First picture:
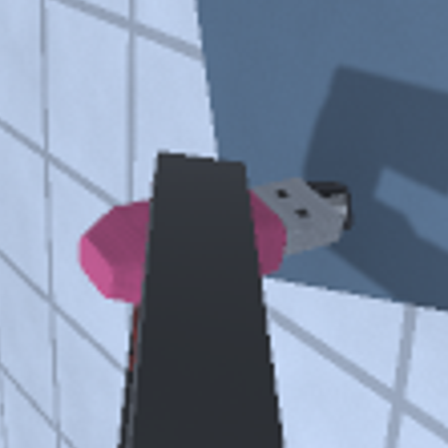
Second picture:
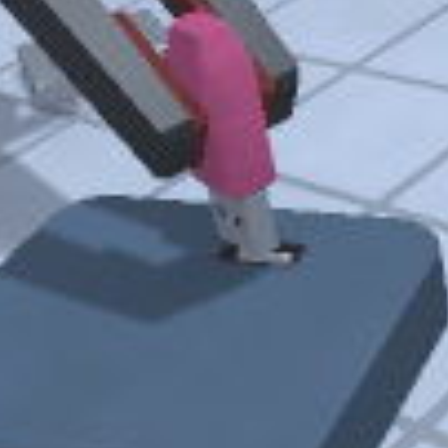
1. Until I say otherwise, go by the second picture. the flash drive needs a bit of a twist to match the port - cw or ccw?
ccw
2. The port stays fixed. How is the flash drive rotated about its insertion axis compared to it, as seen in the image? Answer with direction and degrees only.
clockwise 30 degrees
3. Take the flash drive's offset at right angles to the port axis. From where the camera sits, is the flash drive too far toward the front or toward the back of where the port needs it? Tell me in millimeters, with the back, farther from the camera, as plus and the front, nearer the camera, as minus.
+1 mm
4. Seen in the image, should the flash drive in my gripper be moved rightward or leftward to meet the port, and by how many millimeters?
Rightward, 2 mm
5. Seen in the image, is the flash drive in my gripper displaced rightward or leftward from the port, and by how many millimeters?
Leftward, 2 mm
